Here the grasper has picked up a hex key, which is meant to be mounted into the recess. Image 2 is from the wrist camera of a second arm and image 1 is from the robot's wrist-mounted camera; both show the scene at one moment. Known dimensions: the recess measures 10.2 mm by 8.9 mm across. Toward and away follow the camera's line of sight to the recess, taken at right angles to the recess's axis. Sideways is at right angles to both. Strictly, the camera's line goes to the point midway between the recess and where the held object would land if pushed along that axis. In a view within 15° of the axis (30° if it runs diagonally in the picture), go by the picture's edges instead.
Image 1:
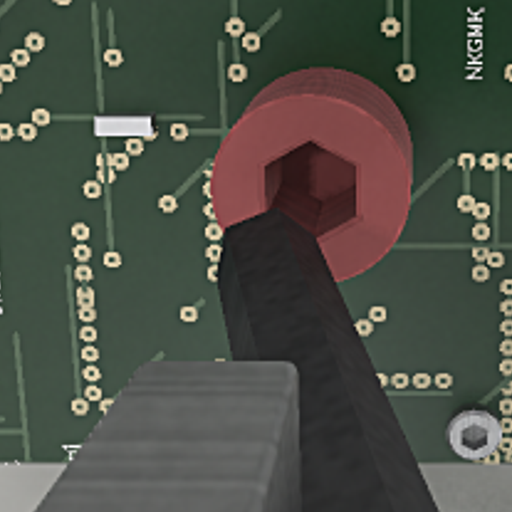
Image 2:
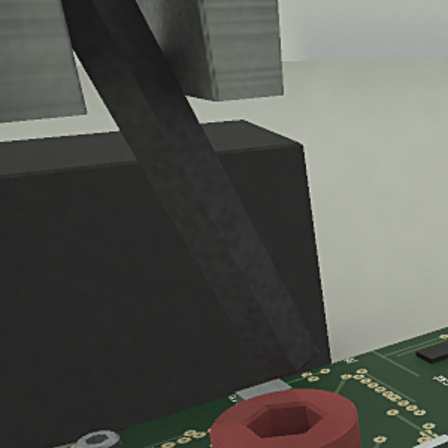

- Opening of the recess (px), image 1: (310,192)
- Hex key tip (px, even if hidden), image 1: (264,252)
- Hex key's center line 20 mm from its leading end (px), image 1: (305,379)
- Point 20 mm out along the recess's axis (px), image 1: (278,284)
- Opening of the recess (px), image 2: (284,418)
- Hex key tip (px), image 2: (289,362)
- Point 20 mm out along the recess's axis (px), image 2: (261,278)
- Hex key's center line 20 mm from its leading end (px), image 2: (219,234)
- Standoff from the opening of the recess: 6 mm
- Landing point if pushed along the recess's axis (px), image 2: (295,402)
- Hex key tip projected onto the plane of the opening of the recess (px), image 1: (275,226)

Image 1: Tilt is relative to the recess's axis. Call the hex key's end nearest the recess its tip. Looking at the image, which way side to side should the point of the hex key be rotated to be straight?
Right

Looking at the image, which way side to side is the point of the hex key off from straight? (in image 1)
Left

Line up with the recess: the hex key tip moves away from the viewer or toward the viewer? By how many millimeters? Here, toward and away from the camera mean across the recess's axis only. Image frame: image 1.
4 mm toward

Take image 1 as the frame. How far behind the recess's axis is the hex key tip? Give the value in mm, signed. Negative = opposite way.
4

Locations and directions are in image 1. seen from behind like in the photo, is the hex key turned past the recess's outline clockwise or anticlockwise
clockwise

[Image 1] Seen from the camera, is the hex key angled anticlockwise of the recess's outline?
No

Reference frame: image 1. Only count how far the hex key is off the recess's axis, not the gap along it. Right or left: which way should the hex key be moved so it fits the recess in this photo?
right

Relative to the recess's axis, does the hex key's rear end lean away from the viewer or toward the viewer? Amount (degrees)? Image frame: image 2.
3.5 deg toward

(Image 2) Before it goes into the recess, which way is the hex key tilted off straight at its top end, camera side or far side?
Camera side
